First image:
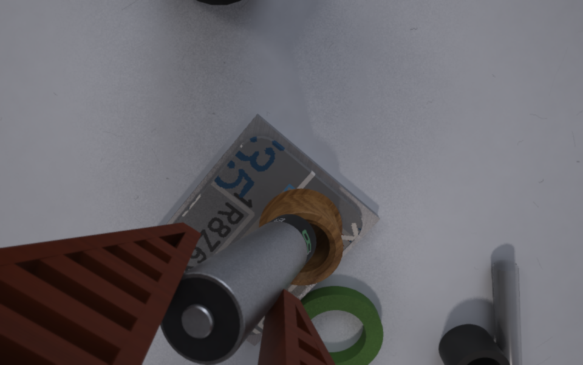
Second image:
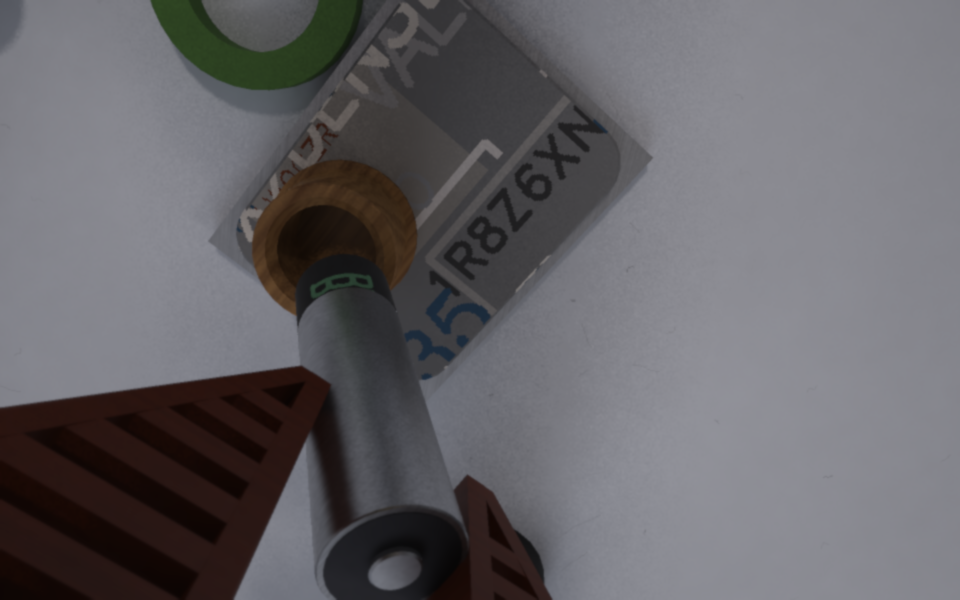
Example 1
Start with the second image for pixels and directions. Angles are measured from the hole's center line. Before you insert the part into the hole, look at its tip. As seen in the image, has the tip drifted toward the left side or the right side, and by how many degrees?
The left side, 16 degrees

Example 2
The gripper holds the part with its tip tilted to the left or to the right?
The tip is tilted to the left.

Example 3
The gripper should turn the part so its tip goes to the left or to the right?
So the tip goes to the right.

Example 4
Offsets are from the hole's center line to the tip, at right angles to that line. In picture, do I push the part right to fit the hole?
No

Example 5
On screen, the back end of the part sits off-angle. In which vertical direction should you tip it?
Up

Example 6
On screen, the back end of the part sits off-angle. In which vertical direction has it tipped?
Down

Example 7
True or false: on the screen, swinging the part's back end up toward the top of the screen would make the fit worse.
False

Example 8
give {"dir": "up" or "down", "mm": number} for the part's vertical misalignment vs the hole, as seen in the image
{"dir": "down", "mm": 6.4}

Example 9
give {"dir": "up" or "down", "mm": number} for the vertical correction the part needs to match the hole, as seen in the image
{"dir": "up", "mm": 6.4}

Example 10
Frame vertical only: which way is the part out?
Toward the bottom
